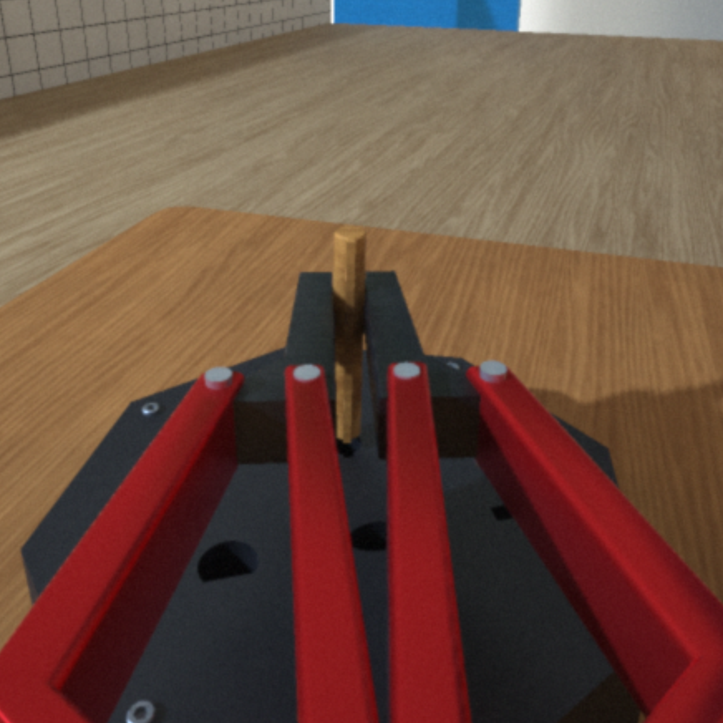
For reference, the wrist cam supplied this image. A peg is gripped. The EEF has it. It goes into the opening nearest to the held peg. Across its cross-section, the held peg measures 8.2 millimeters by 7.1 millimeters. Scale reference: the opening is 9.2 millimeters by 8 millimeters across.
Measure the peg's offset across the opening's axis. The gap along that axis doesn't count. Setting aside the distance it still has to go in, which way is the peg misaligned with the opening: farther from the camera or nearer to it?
Farther
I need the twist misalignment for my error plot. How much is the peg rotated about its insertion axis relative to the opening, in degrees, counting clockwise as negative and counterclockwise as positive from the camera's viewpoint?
-11°
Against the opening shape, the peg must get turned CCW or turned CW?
CCW
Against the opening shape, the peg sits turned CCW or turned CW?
CW
